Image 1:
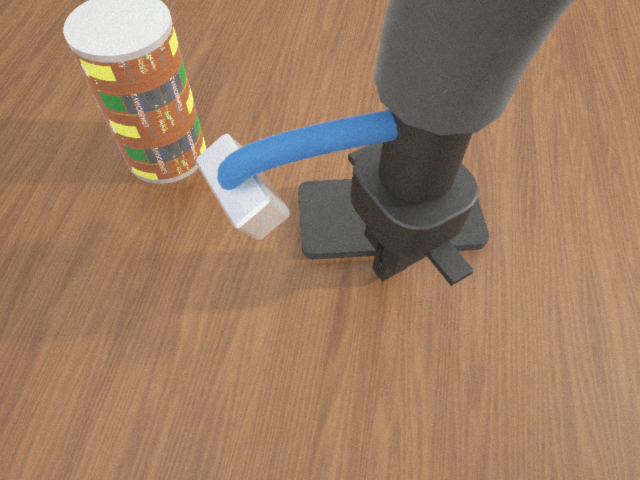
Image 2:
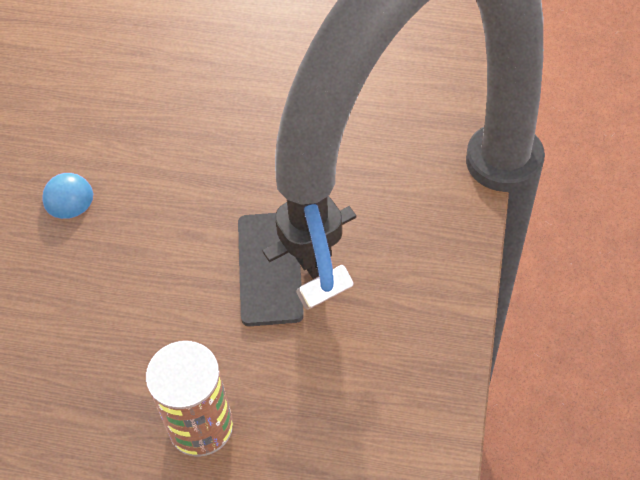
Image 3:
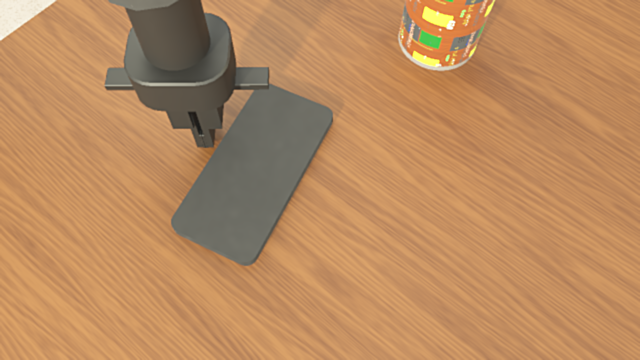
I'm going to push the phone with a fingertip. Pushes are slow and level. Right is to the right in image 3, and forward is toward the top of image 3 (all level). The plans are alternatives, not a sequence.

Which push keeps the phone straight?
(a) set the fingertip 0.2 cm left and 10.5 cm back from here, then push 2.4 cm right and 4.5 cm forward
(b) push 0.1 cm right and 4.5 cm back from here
(a)

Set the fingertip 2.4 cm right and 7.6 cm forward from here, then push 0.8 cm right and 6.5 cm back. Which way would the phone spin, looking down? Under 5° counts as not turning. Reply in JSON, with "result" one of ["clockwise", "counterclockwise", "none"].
{"result": "clockwise"}

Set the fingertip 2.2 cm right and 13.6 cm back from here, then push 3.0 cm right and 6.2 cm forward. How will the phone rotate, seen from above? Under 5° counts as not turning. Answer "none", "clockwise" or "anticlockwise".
anticlockwise

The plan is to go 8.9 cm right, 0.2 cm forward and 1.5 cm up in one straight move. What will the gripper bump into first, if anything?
The phone

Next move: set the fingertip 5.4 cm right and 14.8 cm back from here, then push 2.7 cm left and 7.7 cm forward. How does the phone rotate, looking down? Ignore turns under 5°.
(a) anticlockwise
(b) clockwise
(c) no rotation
b

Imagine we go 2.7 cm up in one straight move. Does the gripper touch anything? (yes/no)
no

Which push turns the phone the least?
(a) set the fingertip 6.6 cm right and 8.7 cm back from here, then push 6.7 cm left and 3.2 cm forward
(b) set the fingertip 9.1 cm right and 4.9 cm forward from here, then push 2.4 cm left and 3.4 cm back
(b)

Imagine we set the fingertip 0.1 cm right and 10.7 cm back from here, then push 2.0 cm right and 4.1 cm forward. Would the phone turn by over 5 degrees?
No.

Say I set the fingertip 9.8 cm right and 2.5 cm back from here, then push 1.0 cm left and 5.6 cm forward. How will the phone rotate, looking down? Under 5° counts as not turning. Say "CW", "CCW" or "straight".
CCW
